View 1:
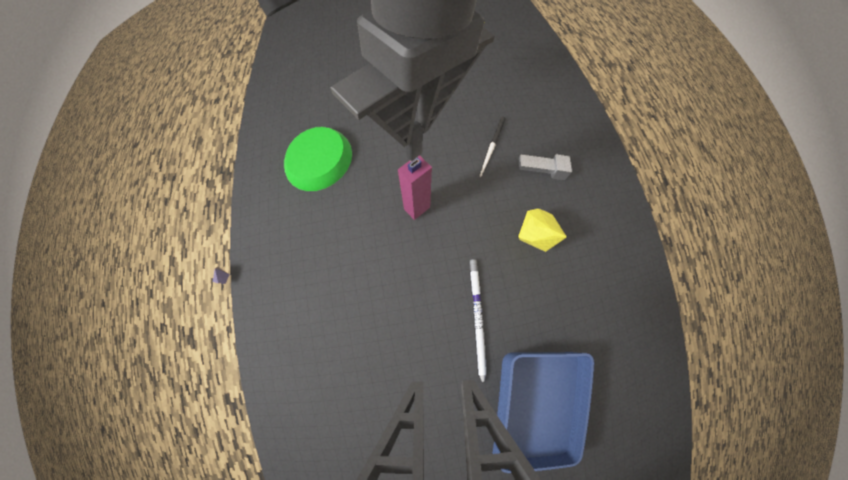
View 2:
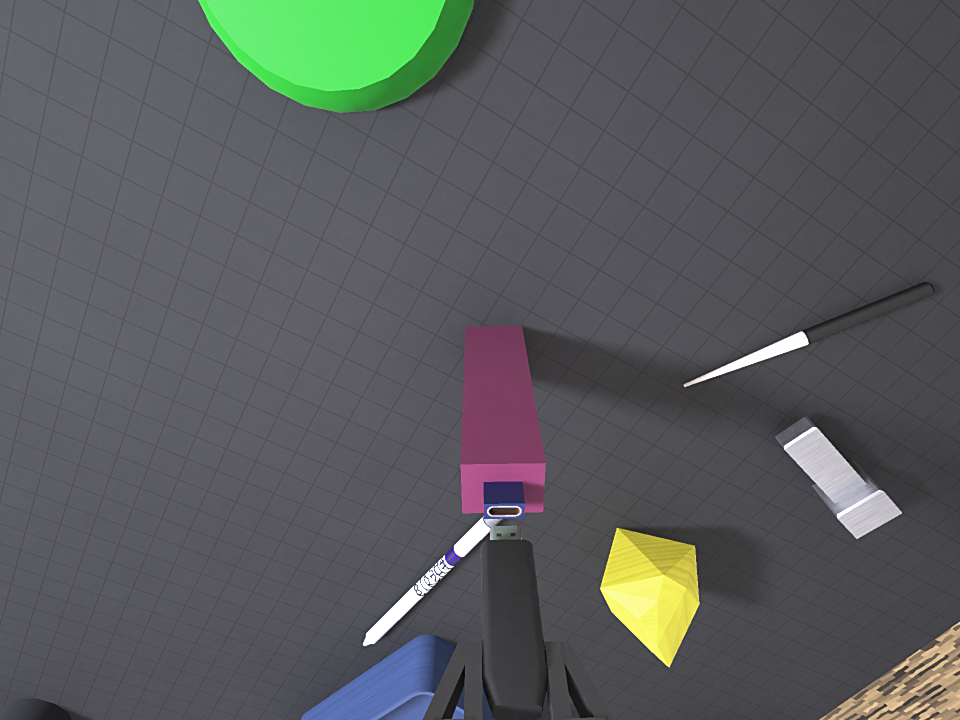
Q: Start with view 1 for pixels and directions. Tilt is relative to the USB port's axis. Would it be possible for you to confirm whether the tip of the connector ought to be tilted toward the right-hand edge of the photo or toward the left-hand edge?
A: It ought to be tilted toward the right-hand edge.
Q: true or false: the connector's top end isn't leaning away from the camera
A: true
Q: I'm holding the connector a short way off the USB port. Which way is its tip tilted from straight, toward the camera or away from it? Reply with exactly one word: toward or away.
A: away
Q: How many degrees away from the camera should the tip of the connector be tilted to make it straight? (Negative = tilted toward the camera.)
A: -2°
